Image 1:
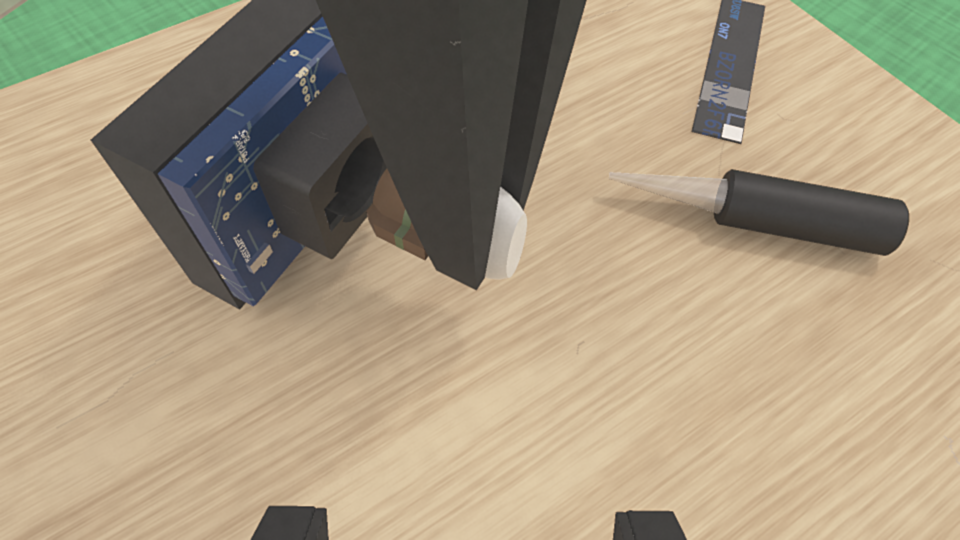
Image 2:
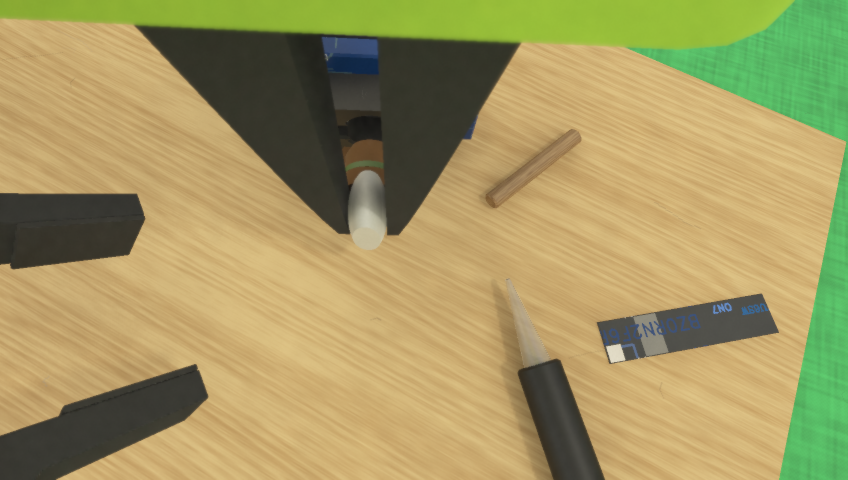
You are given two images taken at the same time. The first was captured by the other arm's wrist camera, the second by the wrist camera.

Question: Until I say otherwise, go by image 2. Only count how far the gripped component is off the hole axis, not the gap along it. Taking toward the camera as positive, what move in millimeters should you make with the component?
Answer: -2.1 mm
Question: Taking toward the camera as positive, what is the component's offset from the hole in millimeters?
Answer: 2.1 mm
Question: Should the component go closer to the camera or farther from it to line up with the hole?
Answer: Farther
